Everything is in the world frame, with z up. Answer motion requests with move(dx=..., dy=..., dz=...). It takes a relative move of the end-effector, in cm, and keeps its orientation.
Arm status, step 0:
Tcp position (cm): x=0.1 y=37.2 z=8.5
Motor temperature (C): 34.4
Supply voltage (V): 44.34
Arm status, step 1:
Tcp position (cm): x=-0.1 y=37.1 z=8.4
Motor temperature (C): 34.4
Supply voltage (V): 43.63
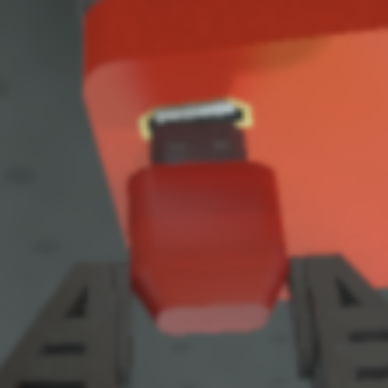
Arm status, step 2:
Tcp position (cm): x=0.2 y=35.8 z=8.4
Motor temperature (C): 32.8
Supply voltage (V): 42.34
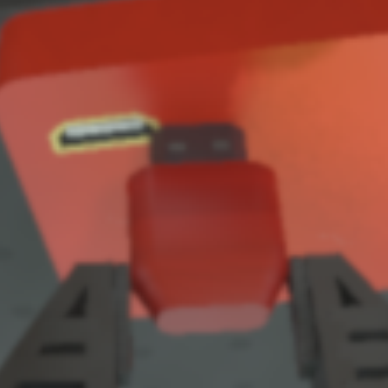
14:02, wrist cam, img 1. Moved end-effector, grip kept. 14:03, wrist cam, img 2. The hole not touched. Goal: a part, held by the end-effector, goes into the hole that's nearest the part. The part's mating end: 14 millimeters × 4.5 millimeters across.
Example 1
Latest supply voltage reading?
42.34 V
